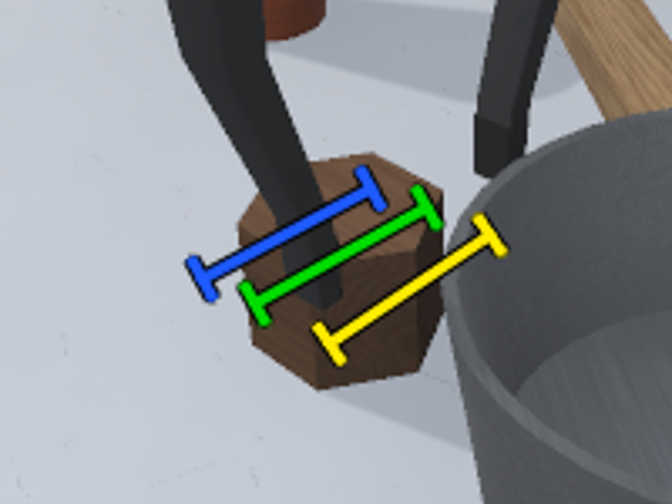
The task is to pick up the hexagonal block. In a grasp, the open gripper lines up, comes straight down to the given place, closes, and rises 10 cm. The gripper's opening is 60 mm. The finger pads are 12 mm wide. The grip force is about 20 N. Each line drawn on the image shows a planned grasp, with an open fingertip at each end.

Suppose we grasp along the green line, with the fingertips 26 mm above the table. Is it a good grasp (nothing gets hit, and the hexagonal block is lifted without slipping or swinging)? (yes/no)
yes
